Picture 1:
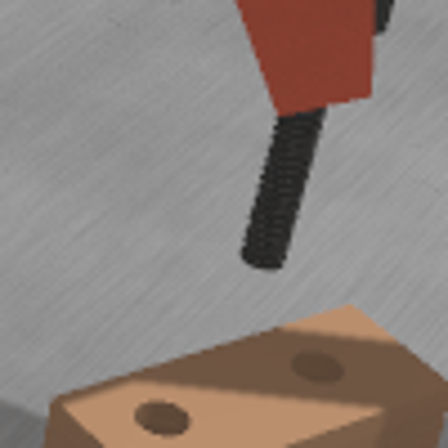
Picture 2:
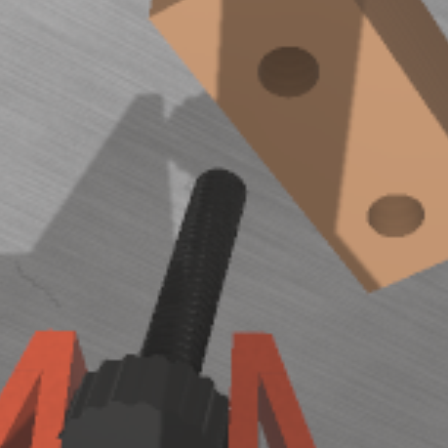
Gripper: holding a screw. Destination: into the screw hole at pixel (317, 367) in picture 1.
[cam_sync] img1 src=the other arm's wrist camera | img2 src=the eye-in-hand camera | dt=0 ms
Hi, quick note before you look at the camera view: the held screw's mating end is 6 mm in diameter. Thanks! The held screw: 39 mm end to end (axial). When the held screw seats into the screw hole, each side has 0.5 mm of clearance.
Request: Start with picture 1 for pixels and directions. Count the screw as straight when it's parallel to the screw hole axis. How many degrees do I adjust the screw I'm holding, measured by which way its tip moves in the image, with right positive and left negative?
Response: 2°
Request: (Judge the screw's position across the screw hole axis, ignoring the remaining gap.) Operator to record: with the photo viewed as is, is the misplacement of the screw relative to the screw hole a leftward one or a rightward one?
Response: Leftward
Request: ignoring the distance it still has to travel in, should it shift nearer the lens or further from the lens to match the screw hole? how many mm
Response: nearer the lens, 5 mm
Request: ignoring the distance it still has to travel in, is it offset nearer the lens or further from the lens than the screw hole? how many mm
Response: further from the lens, 5 mm
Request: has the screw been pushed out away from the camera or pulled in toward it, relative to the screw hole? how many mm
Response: pushed out away from the camera, 5 mm
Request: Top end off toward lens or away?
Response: away
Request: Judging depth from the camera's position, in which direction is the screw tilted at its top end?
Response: Away from the camera's position
